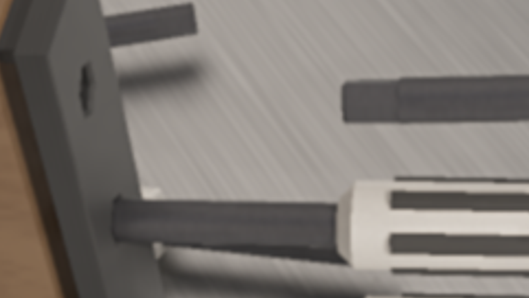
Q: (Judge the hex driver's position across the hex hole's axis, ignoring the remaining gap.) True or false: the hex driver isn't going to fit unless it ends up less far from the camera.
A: True
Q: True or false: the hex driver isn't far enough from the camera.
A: False
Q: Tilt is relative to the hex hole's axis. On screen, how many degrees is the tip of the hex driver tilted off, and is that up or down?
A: 2°, down
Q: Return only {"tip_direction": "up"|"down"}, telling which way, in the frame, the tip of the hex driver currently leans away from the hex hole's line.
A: {"tip_direction": "down"}
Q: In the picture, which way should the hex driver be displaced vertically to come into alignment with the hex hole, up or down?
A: Up
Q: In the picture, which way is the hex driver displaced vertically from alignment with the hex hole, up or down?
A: Down
